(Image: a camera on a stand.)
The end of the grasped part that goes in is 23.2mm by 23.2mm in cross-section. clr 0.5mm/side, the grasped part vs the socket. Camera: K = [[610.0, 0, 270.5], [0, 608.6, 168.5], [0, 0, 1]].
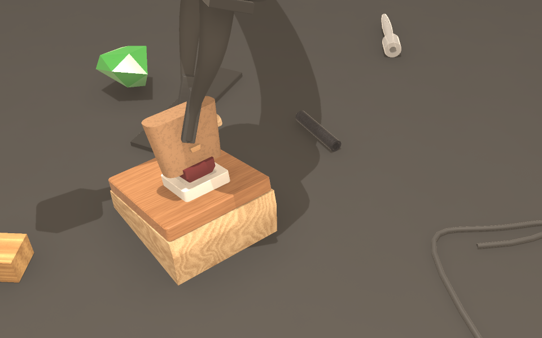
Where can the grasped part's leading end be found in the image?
(194, 172)
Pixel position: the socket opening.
(194, 172)
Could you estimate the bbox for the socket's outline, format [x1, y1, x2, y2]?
[171, 160, 217, 185]
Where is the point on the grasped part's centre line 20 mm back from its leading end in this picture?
(188, 147)
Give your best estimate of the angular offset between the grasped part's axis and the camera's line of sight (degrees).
63
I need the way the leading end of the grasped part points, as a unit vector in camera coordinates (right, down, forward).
[0.16, 0.86, 0.48]
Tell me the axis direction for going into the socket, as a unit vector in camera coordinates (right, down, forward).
[0.15, 0.86, 0.49]
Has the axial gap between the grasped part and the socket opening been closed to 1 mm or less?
no
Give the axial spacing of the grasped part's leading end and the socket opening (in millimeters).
4.8
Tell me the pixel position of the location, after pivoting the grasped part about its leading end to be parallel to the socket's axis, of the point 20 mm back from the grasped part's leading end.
(188, 147)
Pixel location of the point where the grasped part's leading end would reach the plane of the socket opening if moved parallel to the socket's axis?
(196, 178)
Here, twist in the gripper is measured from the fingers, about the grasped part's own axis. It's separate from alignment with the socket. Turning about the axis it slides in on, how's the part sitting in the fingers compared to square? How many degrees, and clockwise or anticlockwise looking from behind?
21 degrees anticlockwise
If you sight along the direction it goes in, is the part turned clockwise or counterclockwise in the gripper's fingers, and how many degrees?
Counterclockwise, 21 degrees
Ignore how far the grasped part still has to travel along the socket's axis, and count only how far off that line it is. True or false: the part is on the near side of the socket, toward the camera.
True
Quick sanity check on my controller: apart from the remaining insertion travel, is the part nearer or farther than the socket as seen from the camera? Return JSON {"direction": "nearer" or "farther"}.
{"direction": "nearer"}
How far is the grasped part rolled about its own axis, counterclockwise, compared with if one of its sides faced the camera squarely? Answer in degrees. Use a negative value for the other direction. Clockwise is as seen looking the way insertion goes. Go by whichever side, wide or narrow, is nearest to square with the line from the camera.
24
